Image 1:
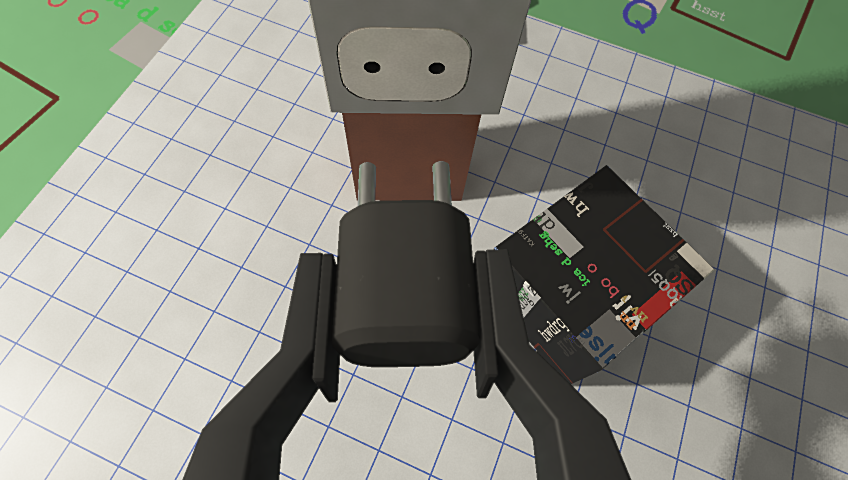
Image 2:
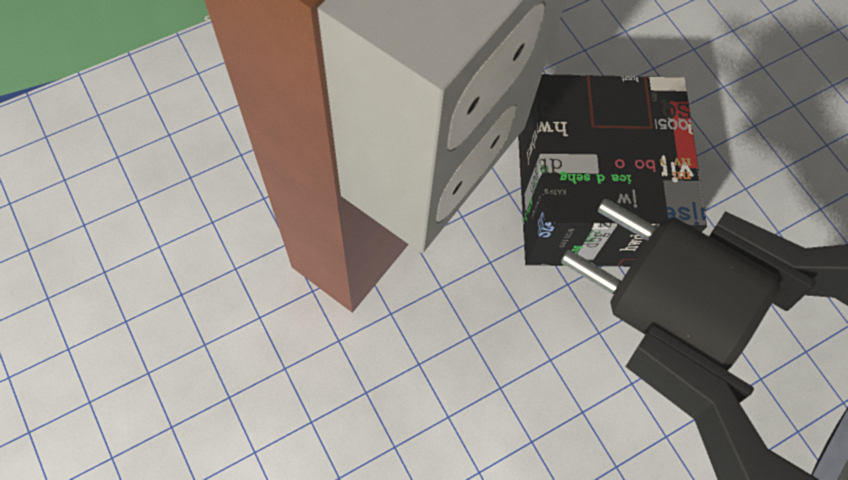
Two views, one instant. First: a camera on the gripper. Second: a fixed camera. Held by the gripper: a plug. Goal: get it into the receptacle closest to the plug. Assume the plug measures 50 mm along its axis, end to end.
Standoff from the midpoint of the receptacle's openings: 35.8 mm
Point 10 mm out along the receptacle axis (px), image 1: (404, 95)
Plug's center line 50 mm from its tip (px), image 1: (406, 353)
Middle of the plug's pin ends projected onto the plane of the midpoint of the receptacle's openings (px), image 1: (404, 58)
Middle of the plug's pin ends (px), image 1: (404, 165)

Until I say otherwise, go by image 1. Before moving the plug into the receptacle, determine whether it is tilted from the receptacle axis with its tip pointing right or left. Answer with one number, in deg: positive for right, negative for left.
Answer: 0
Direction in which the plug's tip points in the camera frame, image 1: [-0.03, -0.87, 0.50]
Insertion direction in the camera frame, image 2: [-0.80, -0.57, 0.19]
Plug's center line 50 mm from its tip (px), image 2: (750, 329)

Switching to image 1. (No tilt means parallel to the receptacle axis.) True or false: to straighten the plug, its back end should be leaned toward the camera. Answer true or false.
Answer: false

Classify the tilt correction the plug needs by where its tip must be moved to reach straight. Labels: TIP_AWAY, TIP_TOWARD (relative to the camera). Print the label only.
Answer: TIP_TOWARD

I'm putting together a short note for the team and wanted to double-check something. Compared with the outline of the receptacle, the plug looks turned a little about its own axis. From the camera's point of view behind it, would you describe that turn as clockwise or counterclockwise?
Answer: Counterclockwise

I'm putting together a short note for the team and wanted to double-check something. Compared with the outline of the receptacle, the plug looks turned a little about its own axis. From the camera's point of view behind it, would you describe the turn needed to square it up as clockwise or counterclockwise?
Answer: Clockwise
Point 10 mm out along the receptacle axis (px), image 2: (504, 183)
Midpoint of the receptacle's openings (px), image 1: (404, 67)
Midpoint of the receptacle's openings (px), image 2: (476, 164)
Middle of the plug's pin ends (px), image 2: (583, 229)

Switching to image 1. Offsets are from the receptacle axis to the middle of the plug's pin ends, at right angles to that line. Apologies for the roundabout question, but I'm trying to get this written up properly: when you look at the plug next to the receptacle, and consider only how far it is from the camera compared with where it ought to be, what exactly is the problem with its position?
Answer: It's too close to the camera
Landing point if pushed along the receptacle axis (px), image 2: (477, 158)

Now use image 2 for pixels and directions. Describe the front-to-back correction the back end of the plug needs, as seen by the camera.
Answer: Leaning away from the camera

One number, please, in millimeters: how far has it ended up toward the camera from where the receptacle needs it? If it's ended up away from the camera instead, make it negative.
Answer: +3.6 mm

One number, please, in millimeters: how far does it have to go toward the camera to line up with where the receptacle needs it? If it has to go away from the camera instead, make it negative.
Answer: -3.6 mm

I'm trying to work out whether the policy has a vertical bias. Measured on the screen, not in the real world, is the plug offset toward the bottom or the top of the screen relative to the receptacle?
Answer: Top

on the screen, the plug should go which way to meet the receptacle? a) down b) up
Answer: a
